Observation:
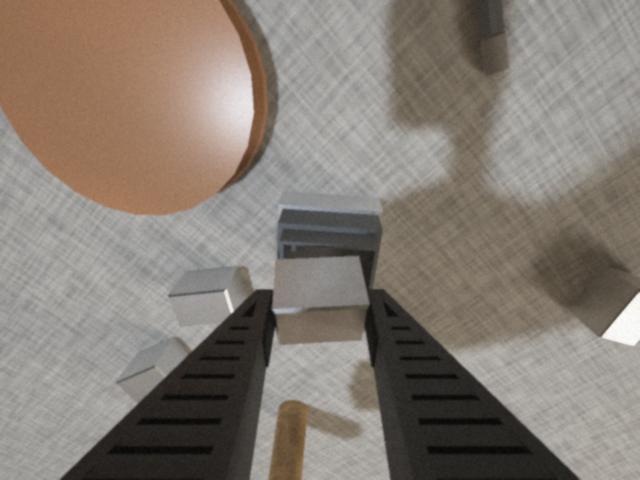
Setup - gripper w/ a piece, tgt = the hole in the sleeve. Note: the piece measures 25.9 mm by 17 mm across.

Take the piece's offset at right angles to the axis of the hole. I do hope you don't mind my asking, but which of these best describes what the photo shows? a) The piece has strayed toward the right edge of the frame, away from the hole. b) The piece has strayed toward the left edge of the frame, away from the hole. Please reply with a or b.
b
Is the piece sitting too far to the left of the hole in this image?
Yes
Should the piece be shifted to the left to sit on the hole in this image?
No
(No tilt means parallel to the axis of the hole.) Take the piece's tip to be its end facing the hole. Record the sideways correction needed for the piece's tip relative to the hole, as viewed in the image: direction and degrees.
Right, 6°
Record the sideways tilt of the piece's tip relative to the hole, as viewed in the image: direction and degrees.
Left, 6°
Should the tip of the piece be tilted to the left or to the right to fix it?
The tip should be tilted to the right.
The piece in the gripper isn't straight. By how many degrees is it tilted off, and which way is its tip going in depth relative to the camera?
12°, tip toward the camera
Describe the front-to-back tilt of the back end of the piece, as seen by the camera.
Leaning away from the camera
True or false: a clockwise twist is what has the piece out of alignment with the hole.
False
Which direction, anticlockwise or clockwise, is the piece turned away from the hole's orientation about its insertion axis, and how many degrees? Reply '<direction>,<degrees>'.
anticlockwise,3
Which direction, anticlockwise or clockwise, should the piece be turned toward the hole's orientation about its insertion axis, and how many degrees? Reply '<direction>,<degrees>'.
clockwise,3
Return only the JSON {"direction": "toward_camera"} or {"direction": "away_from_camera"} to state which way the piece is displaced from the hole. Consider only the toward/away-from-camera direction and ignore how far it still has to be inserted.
{"direction": "toward_camera"}
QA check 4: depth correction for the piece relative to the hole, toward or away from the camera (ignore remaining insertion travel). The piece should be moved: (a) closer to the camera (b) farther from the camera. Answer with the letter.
b
